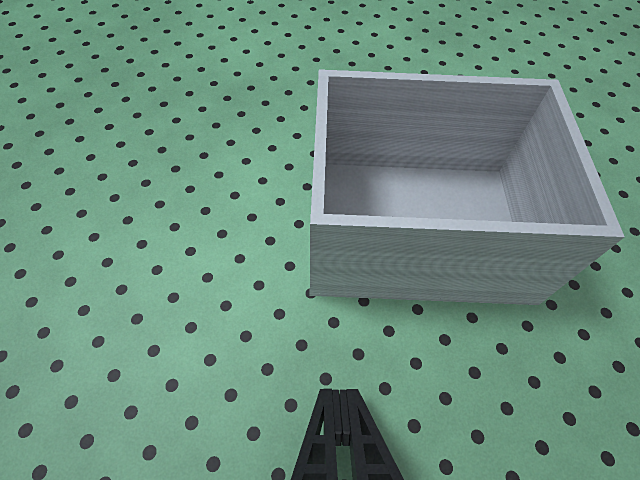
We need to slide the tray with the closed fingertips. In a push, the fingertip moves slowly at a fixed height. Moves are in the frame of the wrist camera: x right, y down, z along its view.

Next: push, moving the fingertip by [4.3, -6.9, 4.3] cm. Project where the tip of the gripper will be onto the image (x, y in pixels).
[427, 209]

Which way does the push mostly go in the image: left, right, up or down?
up

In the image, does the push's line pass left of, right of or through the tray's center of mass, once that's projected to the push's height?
Through it

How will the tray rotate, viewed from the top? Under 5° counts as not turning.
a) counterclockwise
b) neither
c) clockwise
b
